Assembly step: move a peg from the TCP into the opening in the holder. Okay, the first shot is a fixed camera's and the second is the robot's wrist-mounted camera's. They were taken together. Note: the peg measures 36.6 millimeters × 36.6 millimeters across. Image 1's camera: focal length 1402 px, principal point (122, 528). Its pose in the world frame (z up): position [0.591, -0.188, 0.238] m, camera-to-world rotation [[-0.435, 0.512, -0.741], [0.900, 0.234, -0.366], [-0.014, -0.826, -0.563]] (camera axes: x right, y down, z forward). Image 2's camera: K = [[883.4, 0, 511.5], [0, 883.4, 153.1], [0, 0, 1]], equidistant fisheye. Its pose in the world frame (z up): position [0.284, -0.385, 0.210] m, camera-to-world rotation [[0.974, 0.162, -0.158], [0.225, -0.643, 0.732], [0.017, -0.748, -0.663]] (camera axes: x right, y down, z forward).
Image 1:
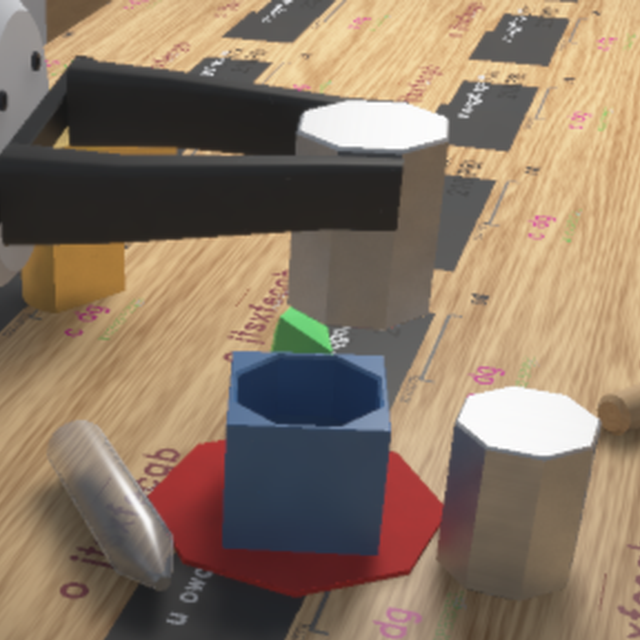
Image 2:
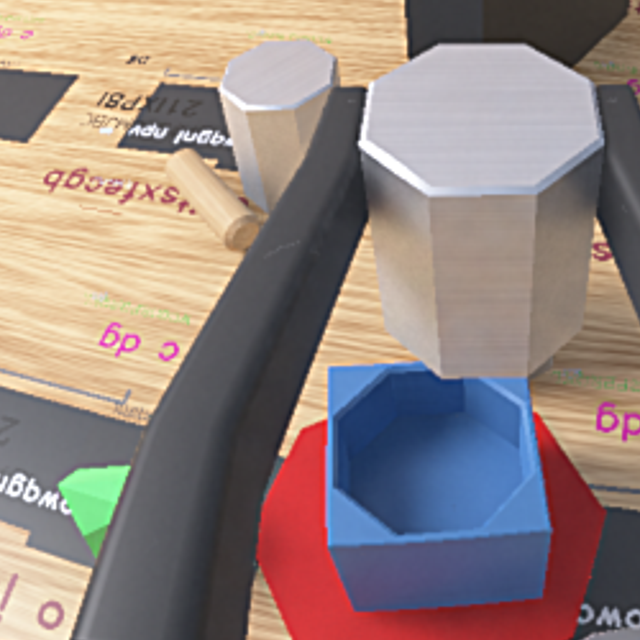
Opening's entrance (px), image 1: (308, 388)
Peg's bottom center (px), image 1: (358, 299)
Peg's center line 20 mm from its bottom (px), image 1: (364, 228)
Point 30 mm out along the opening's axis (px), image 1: (314, 292)
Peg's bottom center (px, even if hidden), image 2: (483, 301)
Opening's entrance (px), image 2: (431, 444)
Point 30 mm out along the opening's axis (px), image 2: (422, 365)
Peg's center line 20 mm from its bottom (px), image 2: (482, 229)
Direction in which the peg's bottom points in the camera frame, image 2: [-0.02, 0.75, 0.66]
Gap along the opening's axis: 34.0 mm
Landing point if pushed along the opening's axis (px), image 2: (484, 397)
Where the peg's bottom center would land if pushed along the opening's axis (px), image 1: (348, 411)
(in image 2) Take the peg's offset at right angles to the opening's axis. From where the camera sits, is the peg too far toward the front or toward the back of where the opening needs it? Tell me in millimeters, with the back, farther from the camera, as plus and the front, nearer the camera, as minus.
+11.6 mm
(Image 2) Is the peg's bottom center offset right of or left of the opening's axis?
Right
